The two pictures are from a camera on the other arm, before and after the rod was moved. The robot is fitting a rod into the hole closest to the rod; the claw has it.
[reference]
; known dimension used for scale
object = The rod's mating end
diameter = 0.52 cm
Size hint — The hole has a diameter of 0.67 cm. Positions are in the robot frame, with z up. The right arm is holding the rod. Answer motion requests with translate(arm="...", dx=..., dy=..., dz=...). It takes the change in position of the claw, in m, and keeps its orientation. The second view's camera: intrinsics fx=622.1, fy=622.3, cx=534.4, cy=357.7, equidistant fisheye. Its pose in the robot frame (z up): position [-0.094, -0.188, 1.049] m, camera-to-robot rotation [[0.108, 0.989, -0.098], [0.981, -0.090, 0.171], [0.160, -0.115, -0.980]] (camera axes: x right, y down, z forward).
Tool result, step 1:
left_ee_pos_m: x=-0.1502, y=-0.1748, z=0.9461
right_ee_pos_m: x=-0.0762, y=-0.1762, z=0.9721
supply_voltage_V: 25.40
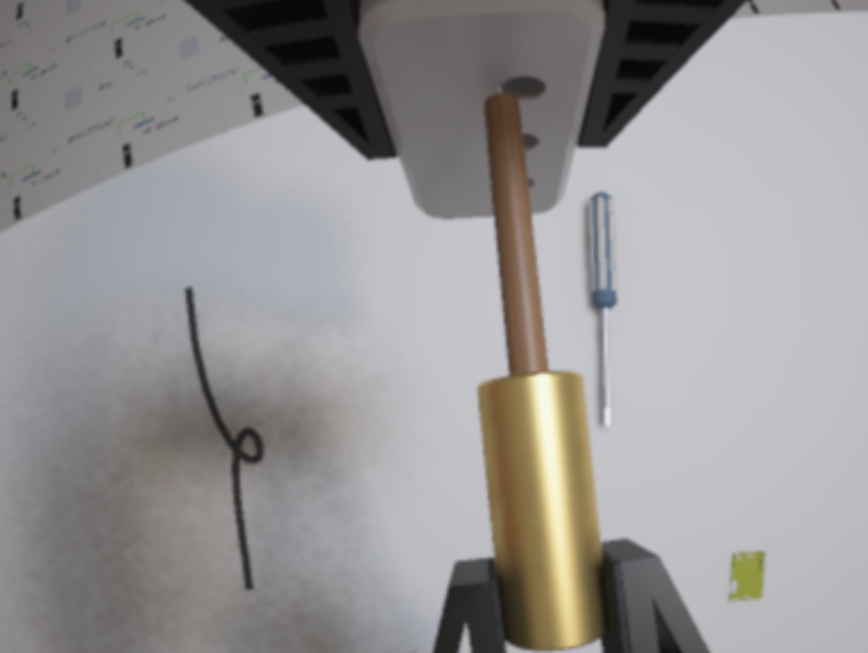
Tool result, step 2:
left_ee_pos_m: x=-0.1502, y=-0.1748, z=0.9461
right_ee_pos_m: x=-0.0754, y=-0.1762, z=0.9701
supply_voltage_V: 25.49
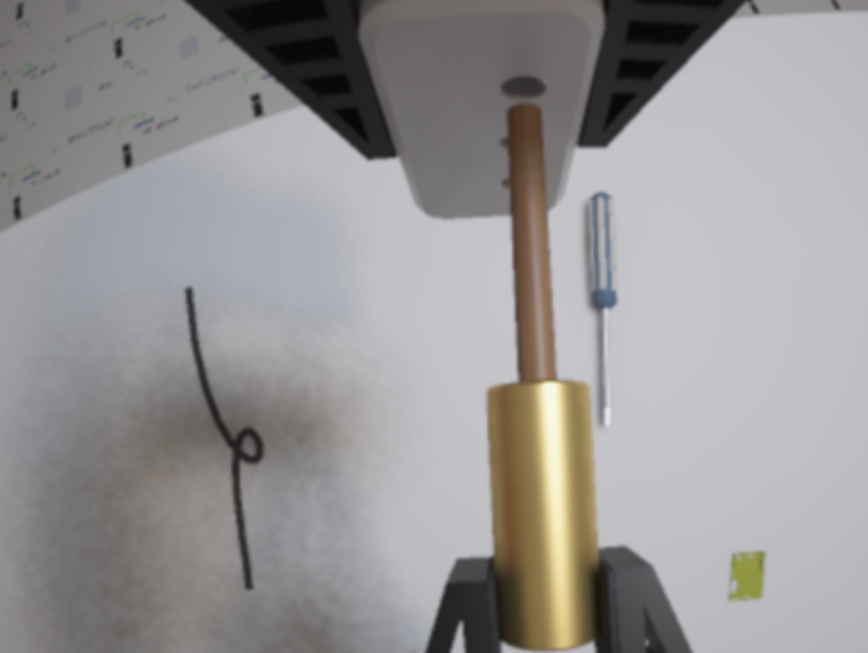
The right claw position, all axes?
x=-0.0754, y=-0.1762, z=0.9701
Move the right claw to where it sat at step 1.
translate(arm="right", dx=-0.0008, dy=0.0000, dz=0.0020)
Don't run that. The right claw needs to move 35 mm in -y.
translate(arm="right", dx=0.0000, dy=-0.0350, dz=0.0000)
